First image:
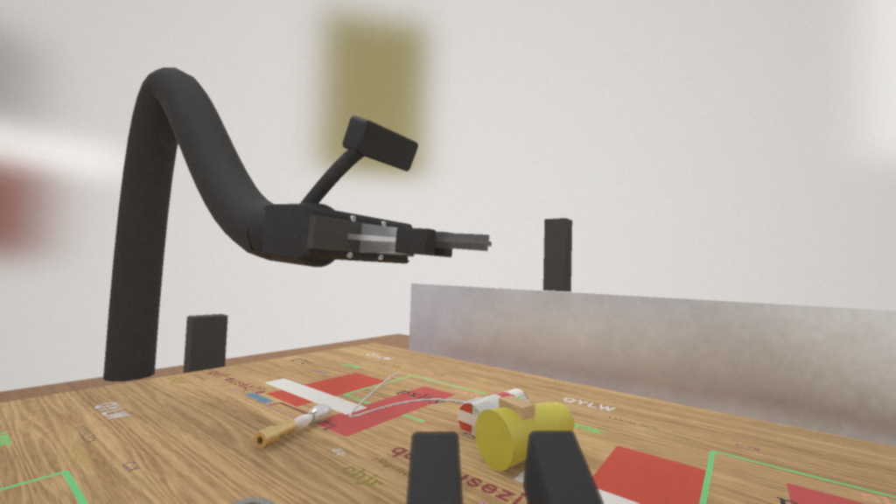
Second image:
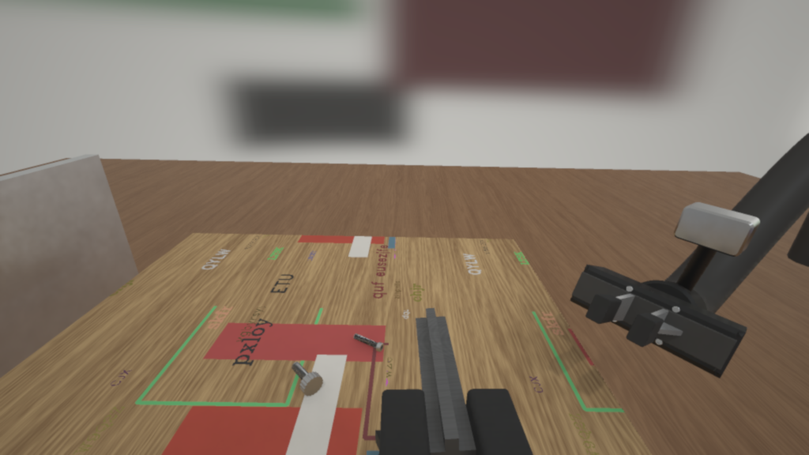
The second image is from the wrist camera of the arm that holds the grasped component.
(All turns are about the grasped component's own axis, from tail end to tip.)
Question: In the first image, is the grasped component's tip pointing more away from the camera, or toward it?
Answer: toward
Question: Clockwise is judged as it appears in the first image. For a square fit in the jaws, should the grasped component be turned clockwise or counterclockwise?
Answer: counterclockwise
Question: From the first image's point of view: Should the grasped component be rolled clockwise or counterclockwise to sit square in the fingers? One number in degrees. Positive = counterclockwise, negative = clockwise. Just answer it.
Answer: 4
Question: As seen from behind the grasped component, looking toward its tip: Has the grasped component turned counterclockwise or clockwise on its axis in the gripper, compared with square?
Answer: counterclockwise
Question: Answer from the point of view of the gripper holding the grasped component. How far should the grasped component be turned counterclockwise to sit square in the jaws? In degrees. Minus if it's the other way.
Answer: -4
